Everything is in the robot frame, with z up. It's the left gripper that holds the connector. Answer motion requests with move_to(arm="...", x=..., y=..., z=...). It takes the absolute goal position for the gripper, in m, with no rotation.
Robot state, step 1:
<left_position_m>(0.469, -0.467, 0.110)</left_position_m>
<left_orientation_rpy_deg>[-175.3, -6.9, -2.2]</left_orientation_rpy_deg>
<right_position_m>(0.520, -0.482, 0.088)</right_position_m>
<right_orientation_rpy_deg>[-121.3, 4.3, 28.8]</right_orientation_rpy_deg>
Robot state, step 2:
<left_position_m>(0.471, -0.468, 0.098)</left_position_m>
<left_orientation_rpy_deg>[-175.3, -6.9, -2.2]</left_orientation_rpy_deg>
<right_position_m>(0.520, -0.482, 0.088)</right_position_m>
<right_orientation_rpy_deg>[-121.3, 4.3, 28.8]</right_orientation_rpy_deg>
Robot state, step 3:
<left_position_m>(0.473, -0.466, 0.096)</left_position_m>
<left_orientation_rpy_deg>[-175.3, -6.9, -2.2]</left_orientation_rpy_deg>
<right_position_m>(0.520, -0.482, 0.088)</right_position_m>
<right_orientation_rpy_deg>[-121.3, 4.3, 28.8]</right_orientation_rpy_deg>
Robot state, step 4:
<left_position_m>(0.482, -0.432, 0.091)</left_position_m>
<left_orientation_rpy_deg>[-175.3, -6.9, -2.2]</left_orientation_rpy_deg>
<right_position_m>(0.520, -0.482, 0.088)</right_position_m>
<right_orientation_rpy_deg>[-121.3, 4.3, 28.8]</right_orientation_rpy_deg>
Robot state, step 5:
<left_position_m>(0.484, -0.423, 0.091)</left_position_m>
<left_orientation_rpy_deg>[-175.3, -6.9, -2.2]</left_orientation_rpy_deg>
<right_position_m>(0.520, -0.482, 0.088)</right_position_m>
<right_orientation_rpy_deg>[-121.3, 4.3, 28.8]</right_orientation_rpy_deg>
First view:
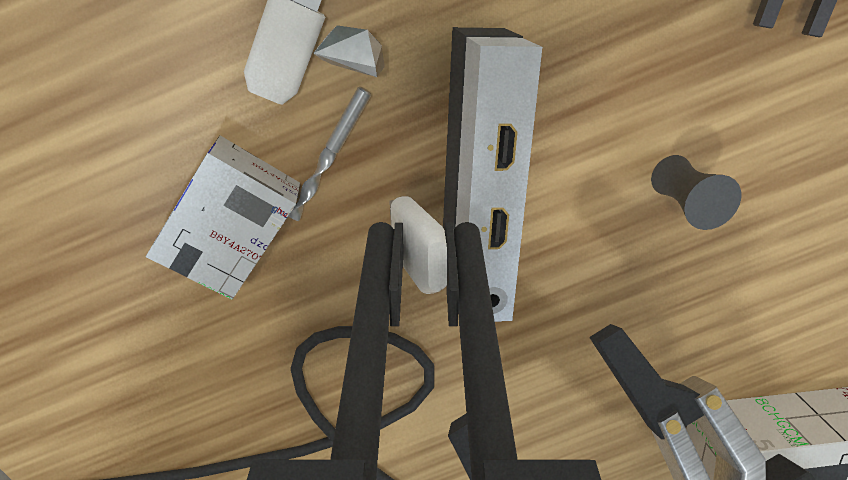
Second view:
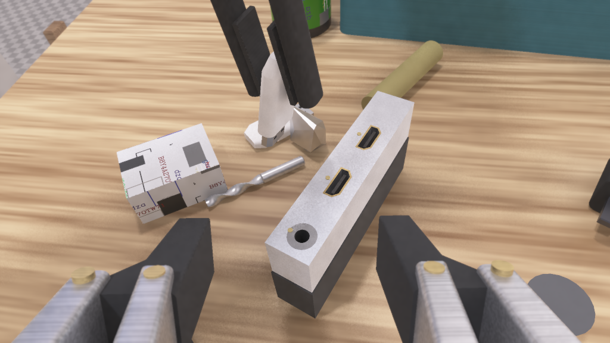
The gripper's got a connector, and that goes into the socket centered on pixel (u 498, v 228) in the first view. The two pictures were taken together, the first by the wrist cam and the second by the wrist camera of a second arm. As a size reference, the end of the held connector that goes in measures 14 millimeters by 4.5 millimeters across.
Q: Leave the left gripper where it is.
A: move_to(arm="left", x=0.484, y=-0.423, z=0.091)
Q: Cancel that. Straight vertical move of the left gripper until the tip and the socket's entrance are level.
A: move_to(arm="left", x=0.484, y=-0.423, z=0.087)
